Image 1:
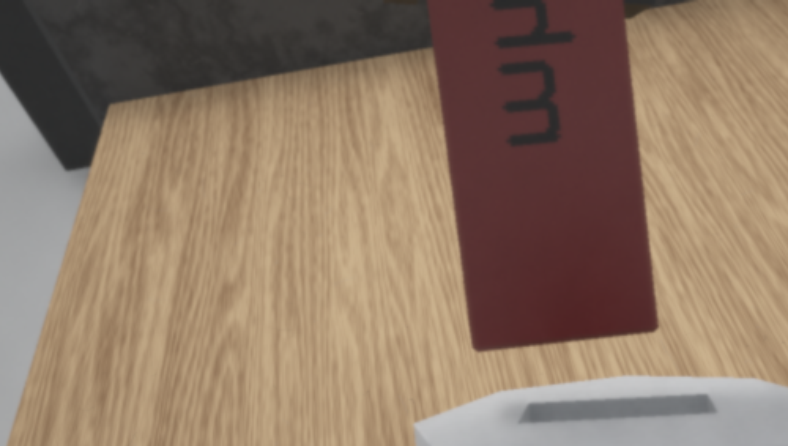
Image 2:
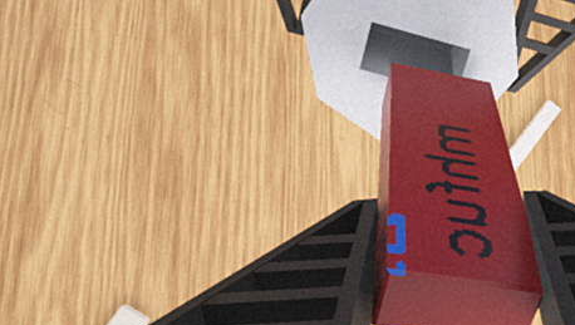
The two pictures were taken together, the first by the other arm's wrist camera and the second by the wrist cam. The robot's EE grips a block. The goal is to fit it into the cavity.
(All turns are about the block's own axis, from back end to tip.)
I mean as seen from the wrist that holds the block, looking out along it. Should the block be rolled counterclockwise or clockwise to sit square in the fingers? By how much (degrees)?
counterclockwise, 16°
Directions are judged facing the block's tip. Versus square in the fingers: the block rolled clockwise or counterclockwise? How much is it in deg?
counterclockwise, 16°
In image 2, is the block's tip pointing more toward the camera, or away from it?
away
